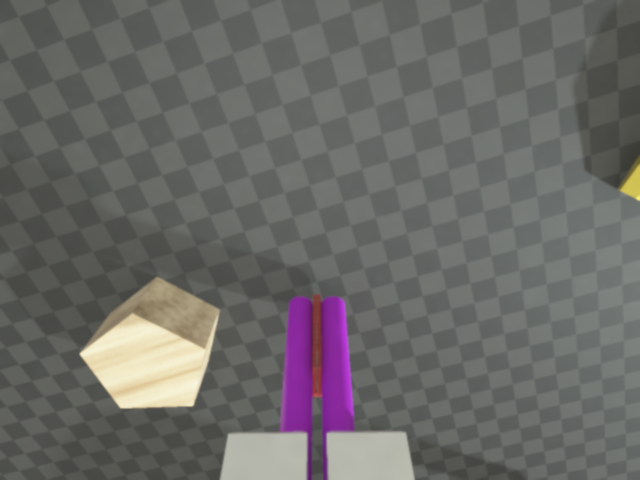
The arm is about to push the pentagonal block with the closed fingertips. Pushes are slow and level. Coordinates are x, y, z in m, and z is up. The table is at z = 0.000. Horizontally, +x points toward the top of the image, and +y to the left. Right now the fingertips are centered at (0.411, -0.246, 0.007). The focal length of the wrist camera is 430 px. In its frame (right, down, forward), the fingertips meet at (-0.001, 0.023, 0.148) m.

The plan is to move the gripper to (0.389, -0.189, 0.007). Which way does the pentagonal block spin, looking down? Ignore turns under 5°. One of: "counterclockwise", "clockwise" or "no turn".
clockwise
